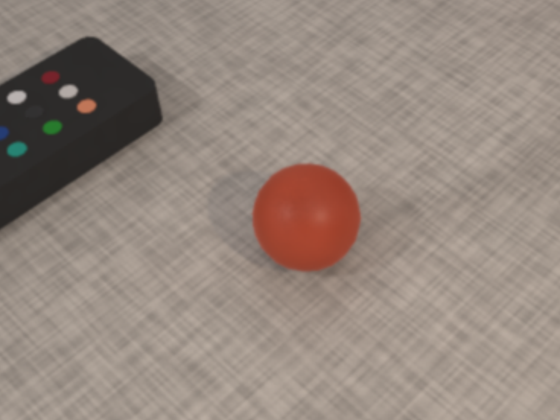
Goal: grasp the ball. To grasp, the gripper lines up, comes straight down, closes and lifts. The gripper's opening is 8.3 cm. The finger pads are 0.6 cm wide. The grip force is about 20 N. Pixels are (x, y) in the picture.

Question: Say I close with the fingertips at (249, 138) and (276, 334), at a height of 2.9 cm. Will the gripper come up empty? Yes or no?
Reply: Yes
